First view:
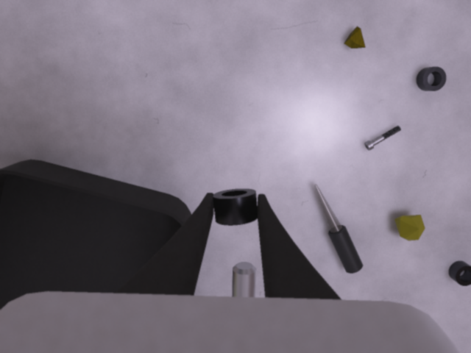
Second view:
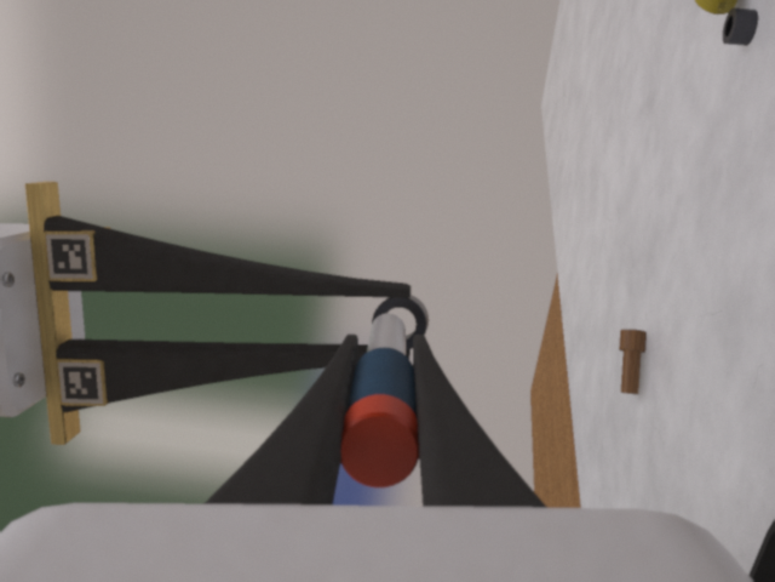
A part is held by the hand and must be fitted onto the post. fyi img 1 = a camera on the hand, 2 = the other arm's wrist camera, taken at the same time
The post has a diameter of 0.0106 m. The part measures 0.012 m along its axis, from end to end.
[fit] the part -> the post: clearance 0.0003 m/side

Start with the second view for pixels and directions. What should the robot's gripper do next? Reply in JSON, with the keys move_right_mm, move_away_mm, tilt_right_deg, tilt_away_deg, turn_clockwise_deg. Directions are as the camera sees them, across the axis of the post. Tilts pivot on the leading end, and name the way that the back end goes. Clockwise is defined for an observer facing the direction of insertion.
{"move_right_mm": -3.4, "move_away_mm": -3.7, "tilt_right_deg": -6, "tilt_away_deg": -7, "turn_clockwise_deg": 0}
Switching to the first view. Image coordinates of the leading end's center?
(236, 219)
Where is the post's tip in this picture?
(244, 265)
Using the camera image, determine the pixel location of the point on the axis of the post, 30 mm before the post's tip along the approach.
(246, 201)
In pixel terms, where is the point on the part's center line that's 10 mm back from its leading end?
(234, 197)
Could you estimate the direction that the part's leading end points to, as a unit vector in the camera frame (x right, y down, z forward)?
[0.10, 0.98, 0.17]
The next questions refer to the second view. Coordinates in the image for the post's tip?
(388, 328)
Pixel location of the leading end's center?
(399, 324)
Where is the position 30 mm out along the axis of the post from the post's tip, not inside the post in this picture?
(390, 306)
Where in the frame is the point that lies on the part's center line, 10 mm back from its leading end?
(401, 320)
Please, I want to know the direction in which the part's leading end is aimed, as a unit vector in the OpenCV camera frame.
[-0.12, 0.09, -0.99]
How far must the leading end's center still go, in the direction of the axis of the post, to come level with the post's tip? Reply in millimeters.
20.5 mm
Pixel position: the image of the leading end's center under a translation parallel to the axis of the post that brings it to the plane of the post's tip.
(398, 340)
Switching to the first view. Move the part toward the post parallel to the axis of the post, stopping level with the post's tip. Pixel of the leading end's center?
(236, 261)
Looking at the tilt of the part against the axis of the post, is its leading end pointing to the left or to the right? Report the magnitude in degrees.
7° right
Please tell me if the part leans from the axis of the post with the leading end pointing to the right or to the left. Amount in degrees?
7° right
